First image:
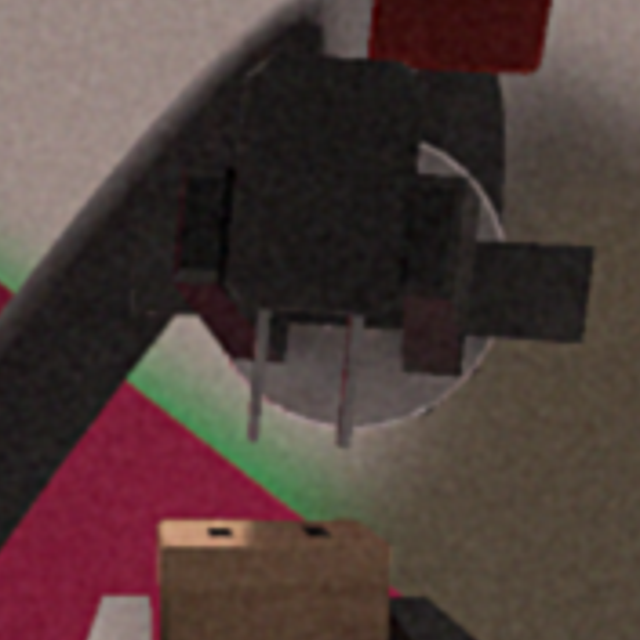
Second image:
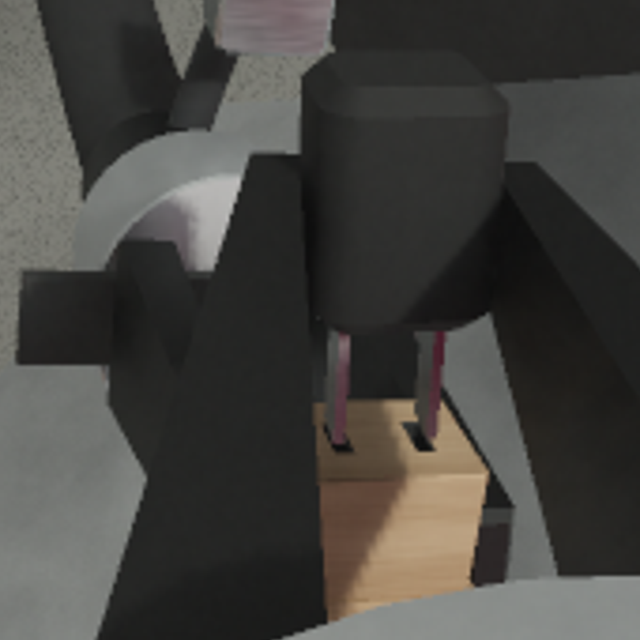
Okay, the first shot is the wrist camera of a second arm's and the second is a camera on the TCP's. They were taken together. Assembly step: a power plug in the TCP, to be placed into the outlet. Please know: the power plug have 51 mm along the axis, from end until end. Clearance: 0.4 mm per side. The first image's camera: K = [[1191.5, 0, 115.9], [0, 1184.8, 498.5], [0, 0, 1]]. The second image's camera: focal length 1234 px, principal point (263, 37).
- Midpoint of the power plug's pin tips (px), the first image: (297, 444)
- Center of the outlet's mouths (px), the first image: (268, 531)
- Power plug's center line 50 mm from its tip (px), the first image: (332, 81)
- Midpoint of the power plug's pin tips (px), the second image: (380, 429)
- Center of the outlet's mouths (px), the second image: (378, 437)
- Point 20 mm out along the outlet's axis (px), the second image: (397, 315)
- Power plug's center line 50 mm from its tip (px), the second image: (403, 79)
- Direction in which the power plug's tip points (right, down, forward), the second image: [-0.03, 0.96, 0.27]
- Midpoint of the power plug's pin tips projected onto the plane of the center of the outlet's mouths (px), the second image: (369, 495)
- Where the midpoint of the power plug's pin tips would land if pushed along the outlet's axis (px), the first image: (296, 515)
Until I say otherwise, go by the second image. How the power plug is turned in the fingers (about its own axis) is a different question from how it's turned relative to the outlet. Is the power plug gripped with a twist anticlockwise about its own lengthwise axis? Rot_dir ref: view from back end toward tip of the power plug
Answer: Yes
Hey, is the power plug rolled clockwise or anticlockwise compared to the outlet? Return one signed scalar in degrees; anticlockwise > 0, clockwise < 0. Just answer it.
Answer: -4
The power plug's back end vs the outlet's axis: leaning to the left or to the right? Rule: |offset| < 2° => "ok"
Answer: Left
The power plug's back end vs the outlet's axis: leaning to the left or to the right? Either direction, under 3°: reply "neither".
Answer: Left
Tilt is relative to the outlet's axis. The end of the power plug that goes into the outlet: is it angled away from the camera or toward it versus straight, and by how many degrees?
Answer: Away from the camera, 2°
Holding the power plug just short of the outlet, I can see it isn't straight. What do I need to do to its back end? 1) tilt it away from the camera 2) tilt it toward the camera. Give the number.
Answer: 1
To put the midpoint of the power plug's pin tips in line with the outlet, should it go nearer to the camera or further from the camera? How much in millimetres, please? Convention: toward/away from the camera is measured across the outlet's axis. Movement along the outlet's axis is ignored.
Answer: Further, 14.9 mm
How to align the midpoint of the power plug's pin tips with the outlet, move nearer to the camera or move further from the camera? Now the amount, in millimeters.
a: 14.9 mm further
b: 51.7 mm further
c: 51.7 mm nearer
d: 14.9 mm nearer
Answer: a
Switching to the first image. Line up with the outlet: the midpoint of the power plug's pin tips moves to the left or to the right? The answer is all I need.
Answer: Left
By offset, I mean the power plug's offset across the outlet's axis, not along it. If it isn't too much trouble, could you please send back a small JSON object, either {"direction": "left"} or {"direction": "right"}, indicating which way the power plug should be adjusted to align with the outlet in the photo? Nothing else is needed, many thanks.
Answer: {"direction": "left"}
